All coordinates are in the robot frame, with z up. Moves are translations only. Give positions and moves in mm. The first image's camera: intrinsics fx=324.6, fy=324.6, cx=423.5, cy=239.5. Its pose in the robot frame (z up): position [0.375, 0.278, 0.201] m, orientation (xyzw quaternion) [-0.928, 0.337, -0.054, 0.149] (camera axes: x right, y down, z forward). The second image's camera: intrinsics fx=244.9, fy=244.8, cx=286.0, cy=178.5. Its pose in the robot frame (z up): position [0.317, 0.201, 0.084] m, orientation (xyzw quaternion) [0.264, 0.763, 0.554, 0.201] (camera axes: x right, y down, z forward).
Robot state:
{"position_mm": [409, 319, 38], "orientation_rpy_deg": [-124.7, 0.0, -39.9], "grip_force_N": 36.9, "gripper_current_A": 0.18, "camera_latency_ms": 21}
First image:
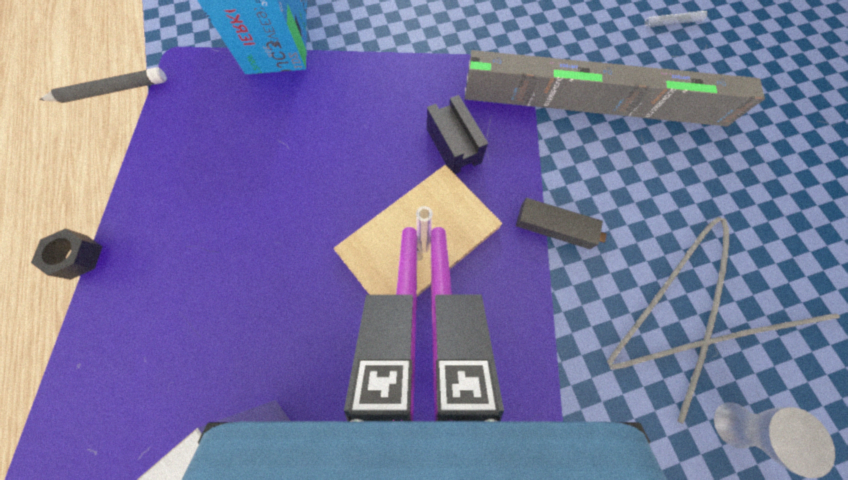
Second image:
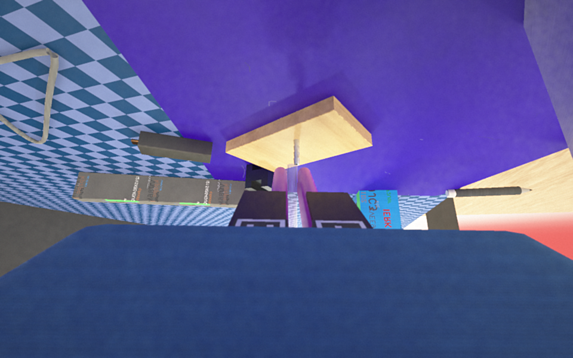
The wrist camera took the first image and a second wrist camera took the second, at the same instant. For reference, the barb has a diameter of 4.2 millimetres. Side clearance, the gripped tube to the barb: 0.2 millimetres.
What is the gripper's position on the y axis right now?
319 mm
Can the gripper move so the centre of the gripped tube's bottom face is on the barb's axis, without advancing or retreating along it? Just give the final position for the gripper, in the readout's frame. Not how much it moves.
[406, 320, 38]
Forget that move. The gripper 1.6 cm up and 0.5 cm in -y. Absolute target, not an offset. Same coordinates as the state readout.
[409, 314, 54]
